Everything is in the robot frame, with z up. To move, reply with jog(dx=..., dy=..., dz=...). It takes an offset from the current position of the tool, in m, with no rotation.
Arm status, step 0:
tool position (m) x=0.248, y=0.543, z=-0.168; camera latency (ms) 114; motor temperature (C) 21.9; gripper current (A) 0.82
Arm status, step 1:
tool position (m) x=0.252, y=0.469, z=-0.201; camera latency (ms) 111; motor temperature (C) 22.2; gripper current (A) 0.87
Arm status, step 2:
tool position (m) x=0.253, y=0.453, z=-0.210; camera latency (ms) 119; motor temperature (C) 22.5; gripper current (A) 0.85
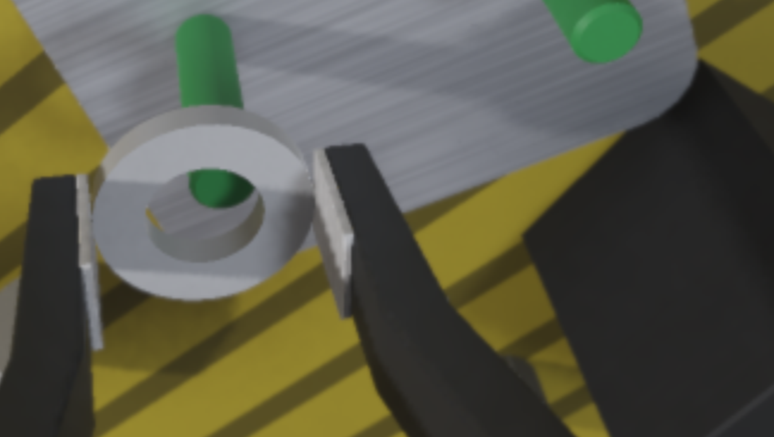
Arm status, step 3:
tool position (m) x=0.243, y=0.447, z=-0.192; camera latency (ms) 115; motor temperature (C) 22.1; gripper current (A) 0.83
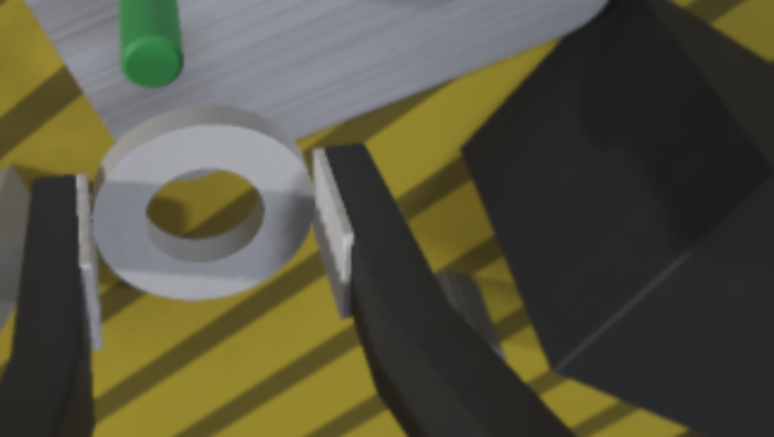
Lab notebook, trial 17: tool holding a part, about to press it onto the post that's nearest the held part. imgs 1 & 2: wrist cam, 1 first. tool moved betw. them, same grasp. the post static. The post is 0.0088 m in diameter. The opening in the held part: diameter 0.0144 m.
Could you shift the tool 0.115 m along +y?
jog(dx=0.000, dy=0.115, dz=0.000)
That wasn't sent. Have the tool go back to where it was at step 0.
jog(dx=0.005, dy=0.096, dz=0.024)
